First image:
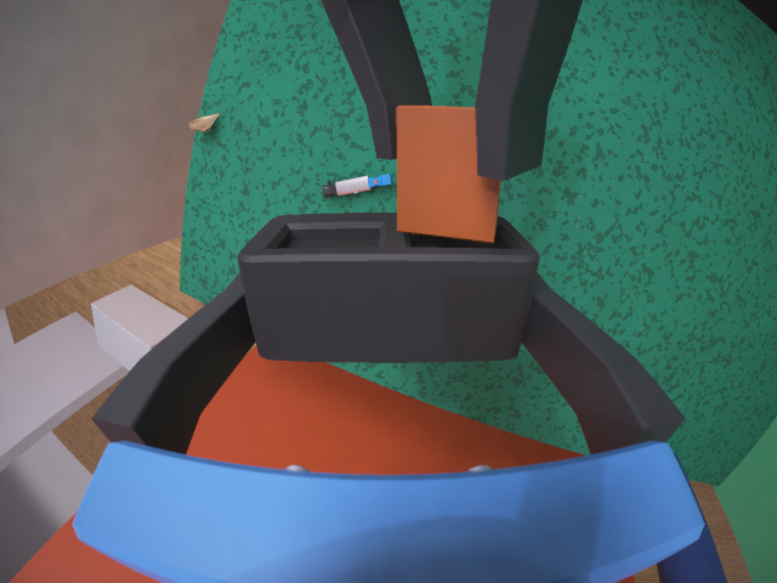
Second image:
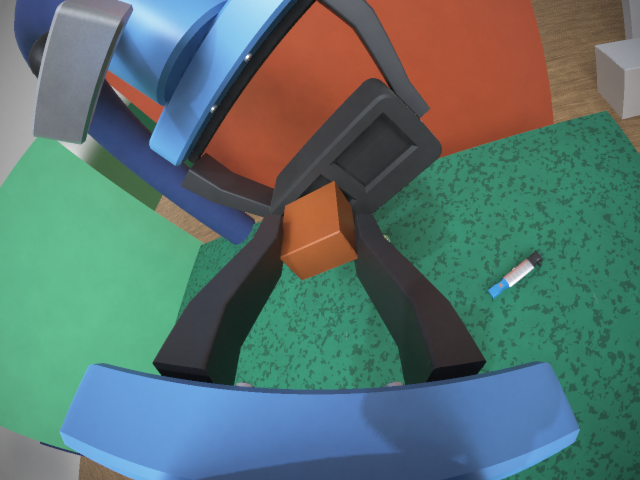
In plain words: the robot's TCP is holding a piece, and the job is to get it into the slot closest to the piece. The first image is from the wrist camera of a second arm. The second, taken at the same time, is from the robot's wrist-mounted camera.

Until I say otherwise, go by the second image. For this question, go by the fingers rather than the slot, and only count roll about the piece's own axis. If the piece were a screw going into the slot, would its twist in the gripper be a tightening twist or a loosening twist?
It would be a loosening twist of 31 degrees.
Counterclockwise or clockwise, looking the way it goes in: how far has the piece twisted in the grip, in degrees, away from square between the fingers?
counterclockwise, 31 degrees
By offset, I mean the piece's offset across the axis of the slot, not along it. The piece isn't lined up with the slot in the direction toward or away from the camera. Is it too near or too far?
Too near
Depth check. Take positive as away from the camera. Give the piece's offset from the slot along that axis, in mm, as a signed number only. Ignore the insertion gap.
-5
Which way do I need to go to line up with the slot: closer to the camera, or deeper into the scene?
Deeper into the scene.
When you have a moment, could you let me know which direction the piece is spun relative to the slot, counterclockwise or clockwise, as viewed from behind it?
Clockwise
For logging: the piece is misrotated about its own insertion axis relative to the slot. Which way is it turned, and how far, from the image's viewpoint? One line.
clockwise 19 degrees
